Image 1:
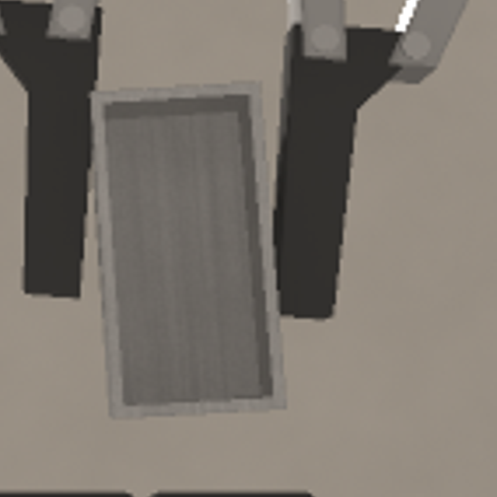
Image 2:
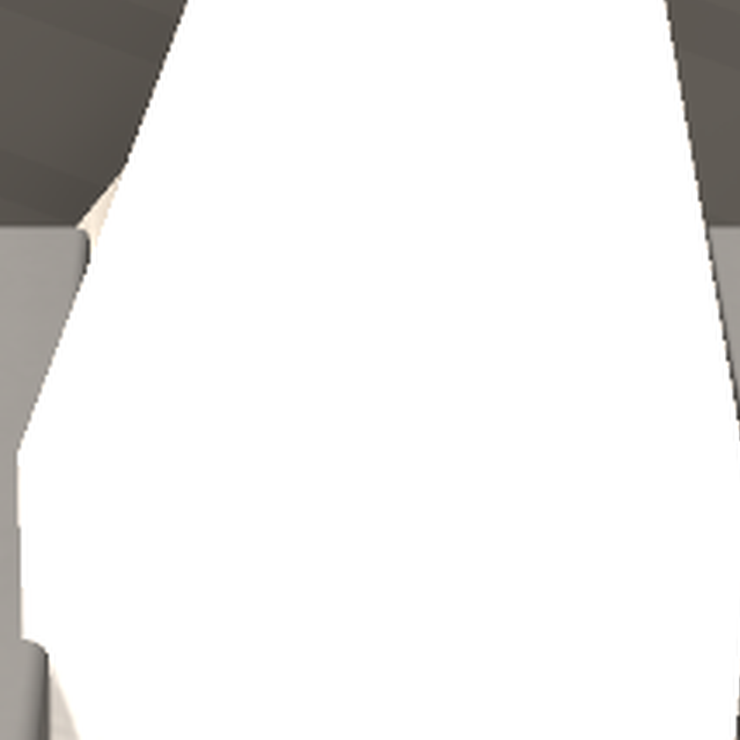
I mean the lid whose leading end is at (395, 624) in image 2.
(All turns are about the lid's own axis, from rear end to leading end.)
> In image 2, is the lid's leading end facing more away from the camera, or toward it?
Away

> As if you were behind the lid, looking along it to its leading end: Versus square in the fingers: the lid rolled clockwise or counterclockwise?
Clockwise

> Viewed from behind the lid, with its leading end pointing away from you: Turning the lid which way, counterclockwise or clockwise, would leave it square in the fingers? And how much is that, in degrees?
Counterclockwise, 8 degrees

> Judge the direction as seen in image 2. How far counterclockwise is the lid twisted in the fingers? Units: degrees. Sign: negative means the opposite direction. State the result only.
-8

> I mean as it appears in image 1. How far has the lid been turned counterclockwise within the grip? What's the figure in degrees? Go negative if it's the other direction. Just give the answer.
+8
